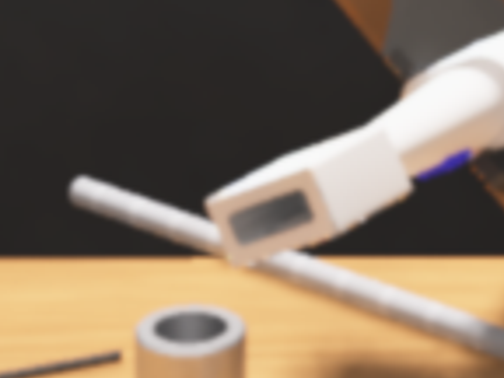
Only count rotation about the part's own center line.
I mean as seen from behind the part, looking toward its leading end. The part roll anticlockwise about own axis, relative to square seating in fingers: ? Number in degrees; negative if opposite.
+20
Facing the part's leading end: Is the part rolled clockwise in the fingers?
yes
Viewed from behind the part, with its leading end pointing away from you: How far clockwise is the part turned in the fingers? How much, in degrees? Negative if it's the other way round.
-20
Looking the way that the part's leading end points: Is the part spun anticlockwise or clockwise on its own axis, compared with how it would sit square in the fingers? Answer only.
anticlockwise
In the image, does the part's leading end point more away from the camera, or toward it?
toward
